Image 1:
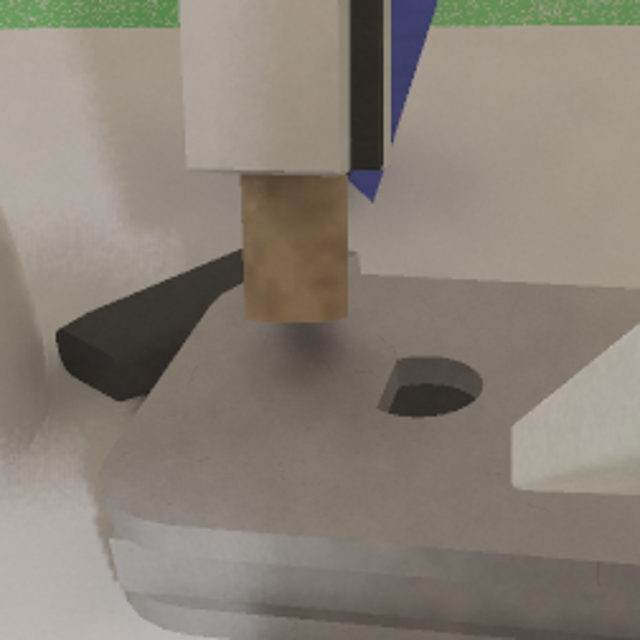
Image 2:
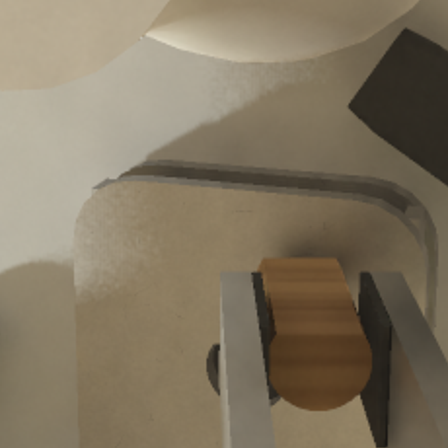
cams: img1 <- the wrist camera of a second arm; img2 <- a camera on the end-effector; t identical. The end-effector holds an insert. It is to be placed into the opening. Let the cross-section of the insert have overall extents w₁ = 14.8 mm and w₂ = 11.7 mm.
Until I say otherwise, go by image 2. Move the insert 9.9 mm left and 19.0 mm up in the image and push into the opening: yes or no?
No. That move goes the wrong way. Swing the insert's rear end 19° left, pivoting on its tip. Shift the insert 9.9 mm left and 19.0 mm down in the image. Then guide it straight in.

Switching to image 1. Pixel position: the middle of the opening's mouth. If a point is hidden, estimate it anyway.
[421, 385]

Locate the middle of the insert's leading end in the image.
[291, 314]

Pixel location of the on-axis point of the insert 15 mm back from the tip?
[288, 193]

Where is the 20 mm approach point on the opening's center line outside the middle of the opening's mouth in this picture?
[415, 230]

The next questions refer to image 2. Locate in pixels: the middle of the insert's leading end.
[299, 282]

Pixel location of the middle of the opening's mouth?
[247, 371]

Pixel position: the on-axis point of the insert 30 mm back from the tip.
[317, 353]

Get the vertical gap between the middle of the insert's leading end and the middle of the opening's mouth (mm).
3.5 mm

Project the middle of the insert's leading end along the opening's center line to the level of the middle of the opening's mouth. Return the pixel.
[304, 275]

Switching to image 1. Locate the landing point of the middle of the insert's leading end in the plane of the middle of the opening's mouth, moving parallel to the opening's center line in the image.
[293, 339]
